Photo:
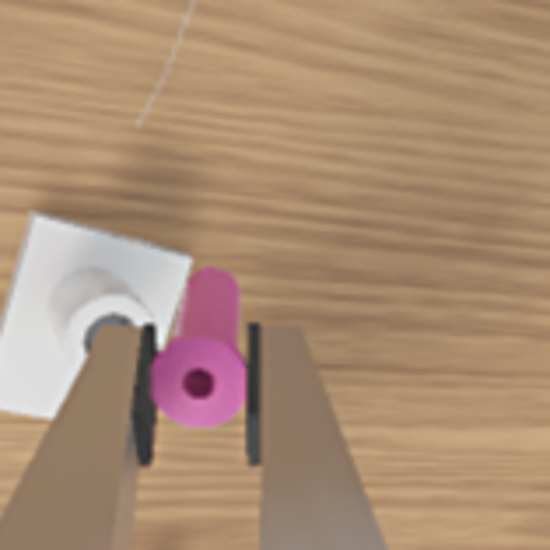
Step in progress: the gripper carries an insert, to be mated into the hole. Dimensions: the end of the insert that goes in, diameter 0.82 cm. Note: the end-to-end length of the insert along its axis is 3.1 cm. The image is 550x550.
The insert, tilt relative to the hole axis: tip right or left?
right

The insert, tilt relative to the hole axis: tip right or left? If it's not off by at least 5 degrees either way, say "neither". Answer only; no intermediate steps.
right

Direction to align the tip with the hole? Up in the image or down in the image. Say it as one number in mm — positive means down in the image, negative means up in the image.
+15.2

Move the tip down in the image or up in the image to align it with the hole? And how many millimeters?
down, 15.2 mm

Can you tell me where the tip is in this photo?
[212, 294]

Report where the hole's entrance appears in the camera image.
[112, 340]

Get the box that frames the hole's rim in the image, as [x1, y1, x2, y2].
[82, 312, 141, 368]

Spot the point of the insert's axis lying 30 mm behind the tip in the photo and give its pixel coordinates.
[199, 378]

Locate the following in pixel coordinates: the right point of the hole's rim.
[141, 336]

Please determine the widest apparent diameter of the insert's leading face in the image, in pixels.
58 px

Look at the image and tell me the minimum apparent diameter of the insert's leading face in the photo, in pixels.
54 px

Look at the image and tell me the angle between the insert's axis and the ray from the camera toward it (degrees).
19 degrees

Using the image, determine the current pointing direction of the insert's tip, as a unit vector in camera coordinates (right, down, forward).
[0.00, -0.42, 0.91]

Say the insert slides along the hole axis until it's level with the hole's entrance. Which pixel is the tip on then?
[162, 246]

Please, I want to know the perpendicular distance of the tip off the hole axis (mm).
17.8 mm
